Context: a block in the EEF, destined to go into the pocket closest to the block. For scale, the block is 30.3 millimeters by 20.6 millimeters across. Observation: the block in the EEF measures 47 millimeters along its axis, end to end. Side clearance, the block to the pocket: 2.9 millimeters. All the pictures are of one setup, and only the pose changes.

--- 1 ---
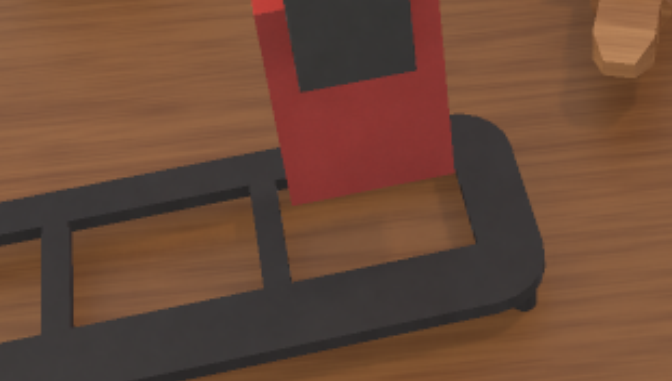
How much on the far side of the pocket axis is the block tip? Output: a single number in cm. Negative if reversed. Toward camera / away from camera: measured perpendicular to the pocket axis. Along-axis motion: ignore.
0.0
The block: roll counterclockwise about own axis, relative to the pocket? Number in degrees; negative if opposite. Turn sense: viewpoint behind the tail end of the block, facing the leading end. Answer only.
0
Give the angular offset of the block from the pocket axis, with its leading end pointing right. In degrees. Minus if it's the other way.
0
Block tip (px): (364, 149)
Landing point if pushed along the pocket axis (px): (373, 210)
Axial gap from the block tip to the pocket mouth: 1.8 cm

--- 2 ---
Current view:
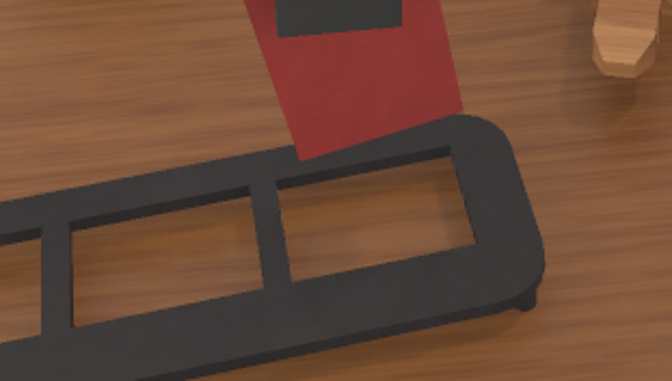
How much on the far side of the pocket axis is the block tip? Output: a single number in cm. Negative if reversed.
0.0
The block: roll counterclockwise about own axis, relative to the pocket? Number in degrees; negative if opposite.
3
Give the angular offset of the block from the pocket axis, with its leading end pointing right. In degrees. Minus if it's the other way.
5
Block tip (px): (369, 95)
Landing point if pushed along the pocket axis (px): (385, 208)
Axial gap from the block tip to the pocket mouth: 3.1 cm
